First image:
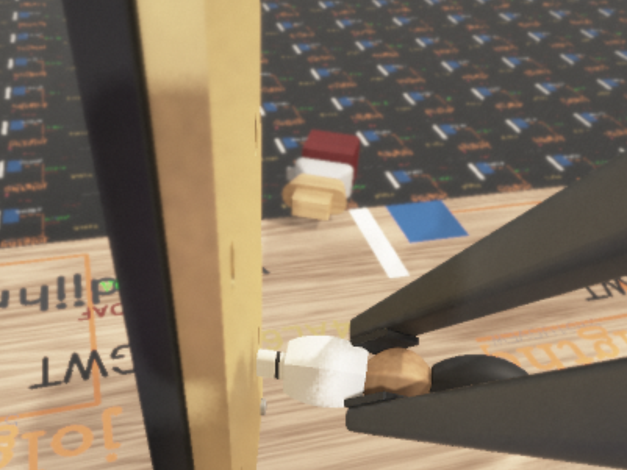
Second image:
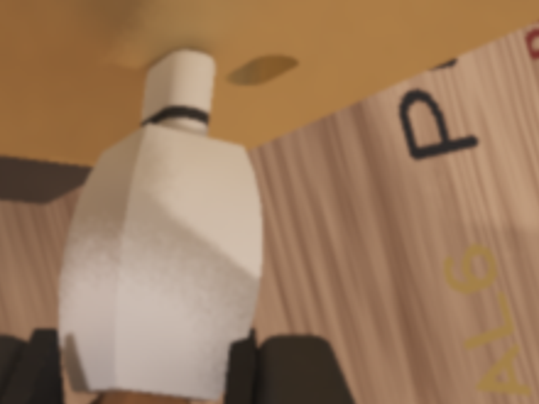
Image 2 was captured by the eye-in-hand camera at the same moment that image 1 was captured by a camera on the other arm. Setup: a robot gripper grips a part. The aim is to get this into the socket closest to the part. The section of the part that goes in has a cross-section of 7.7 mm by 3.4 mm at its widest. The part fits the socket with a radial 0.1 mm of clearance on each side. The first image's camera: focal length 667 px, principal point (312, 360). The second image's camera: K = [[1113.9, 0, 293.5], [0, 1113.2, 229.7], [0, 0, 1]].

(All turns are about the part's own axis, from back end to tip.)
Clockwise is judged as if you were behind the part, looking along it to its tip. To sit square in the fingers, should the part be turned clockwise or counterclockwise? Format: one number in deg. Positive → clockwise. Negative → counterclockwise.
-29.0

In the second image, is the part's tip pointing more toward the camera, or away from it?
Away
